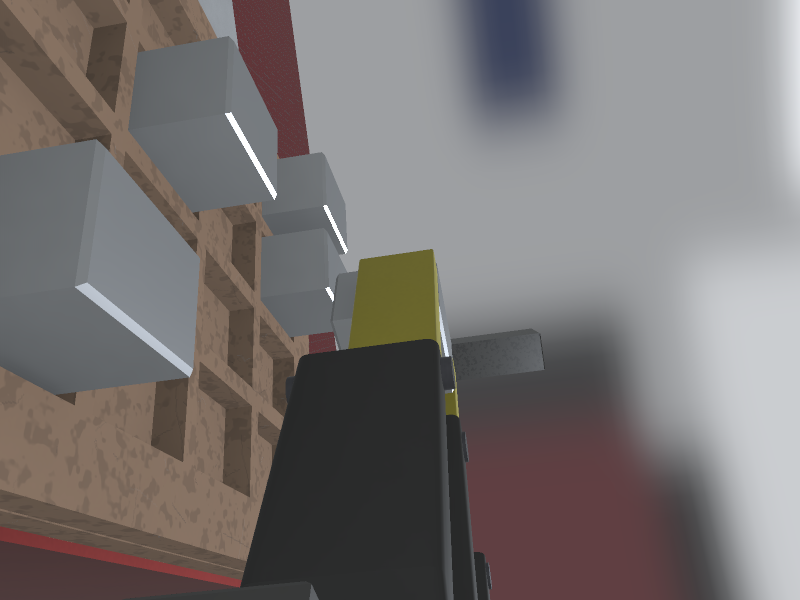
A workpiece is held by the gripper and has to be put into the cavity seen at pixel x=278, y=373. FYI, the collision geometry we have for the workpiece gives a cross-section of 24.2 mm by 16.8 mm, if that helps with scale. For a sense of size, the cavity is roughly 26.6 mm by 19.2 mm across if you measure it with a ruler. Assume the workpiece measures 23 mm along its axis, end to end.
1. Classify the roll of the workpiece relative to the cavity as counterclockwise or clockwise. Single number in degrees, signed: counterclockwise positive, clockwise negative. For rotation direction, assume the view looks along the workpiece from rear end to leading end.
-27
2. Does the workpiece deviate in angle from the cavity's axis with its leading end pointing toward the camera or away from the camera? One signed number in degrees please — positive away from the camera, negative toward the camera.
0
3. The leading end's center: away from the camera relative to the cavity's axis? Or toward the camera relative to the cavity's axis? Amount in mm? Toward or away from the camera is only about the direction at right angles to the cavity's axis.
Toward, 13.2 mm
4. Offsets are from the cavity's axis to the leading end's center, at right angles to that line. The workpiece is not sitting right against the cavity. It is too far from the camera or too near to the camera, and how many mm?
Too near to the camera, by 13.2 mm.
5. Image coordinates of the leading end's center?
x=345, y=339
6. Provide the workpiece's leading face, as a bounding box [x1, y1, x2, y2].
[330, 278, 358, 400]
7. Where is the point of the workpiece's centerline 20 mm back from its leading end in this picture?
x=434, y=327
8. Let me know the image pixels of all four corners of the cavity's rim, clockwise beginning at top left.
x=260, y=315, x=294, y=356, x=294, y=427, x=258, y=393
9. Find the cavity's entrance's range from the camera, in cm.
17.6 cm
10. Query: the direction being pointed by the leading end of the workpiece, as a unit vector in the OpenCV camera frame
[-0.99, 0.14, 0.10]
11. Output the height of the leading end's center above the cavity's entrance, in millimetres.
20.2 mm
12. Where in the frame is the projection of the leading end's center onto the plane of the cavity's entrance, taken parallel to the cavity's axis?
x=257, y=351
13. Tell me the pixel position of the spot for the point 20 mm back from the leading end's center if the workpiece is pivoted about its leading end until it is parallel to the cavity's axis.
x=434, y=328
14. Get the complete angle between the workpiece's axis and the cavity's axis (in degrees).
0 deg
